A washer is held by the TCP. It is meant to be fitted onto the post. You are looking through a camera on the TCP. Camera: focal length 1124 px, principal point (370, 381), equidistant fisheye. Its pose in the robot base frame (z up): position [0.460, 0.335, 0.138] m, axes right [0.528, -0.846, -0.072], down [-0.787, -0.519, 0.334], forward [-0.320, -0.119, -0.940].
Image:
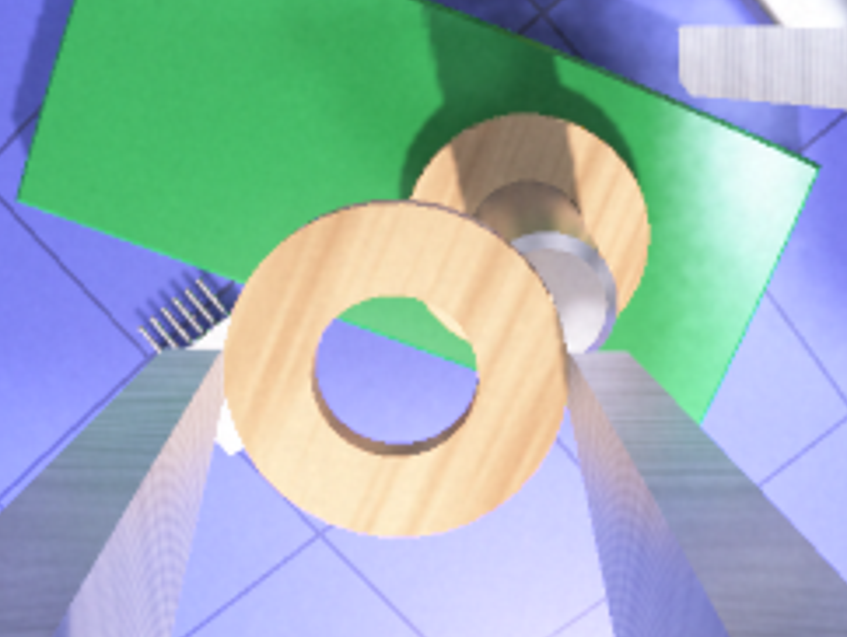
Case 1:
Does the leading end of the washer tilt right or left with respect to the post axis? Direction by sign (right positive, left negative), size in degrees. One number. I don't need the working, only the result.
1
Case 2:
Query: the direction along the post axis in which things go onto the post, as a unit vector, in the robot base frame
[0.00, 0.00, -1.00]
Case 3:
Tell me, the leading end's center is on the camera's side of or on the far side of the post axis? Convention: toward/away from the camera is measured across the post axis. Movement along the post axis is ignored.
far side
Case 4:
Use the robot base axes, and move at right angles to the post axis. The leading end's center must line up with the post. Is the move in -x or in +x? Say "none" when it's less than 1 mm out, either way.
+x
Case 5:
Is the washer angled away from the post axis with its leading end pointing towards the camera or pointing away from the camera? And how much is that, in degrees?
away, 3°
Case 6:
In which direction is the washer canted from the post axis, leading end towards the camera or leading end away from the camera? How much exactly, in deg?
away, 3°
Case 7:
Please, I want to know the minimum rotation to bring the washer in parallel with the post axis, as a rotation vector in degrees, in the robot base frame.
[2, -2, 0]
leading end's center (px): (397, 366)
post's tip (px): (547, 307)
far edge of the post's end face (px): (549, 364)
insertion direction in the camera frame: [0.07, -0.33, 0.94]
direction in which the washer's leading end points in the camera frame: [0.09, -0.29, 0.95]
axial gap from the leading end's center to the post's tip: 10.4 mm
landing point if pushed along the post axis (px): (401, 335)
